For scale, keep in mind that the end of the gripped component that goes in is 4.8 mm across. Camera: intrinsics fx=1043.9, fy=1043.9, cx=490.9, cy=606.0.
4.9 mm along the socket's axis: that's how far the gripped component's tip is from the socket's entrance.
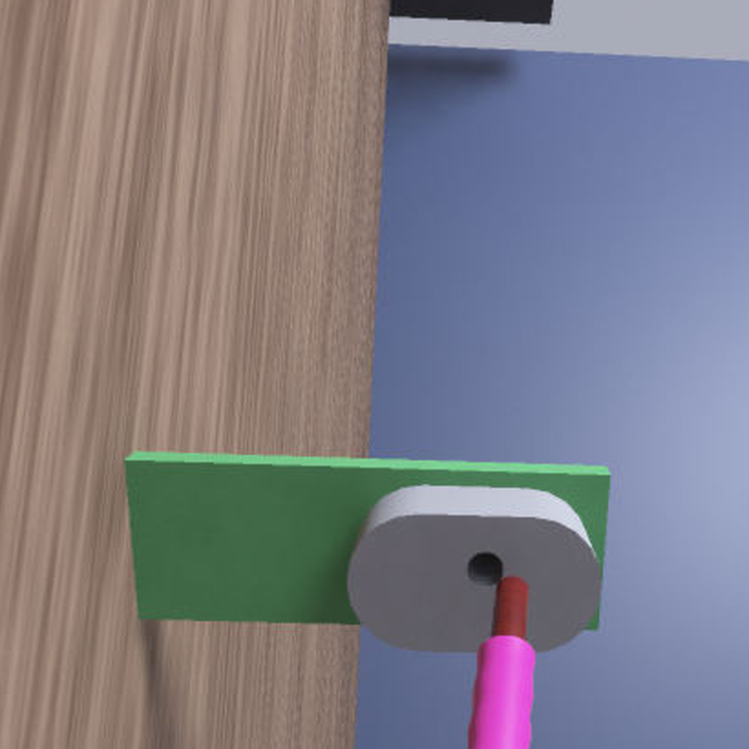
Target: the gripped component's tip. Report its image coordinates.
(512, 588)
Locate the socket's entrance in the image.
(485, 569)
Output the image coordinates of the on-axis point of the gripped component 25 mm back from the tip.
(501, 712)
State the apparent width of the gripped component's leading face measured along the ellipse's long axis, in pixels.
33 px
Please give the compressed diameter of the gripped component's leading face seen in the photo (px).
26 px
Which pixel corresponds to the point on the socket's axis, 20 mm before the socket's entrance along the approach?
(489, 619)
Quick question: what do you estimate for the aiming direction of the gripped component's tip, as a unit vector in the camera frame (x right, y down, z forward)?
[0.07, -0.64, 0.77]
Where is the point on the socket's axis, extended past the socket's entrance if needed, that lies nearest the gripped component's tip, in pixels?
(486, 580)
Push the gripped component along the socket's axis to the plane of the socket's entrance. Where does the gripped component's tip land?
(510, 577)
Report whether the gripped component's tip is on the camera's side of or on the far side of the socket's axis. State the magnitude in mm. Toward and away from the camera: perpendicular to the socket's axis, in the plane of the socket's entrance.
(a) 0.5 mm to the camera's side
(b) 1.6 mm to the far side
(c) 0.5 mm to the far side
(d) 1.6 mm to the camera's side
b
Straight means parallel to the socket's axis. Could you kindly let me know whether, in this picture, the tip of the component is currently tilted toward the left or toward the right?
The tip is tilted toward the right.
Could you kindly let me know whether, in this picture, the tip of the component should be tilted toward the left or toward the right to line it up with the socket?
The tip should be tilted toward the left.
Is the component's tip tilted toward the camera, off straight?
Yes.
